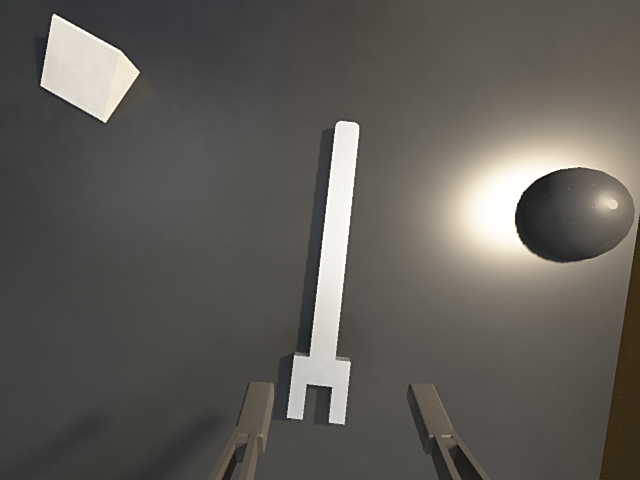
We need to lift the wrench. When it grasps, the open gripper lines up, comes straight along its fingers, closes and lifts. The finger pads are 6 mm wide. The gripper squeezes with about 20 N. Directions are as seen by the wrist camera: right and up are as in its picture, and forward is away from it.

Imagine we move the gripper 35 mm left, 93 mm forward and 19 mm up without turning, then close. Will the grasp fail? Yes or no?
Yes

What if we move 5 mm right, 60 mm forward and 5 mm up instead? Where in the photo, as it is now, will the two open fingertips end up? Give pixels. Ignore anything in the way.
(297, 332) and (387, 333)

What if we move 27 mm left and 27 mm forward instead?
(228, 363) and (337, 364)

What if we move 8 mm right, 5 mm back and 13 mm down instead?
(292, 429) and (431, 430)

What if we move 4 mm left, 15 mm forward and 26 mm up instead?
(270, 316) and (389, 317)

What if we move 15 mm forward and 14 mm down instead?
(278, 404) and (397, 405)

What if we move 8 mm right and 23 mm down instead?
(294, 446) and (427, 447)

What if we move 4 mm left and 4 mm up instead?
(264, 379) and (397, 380)
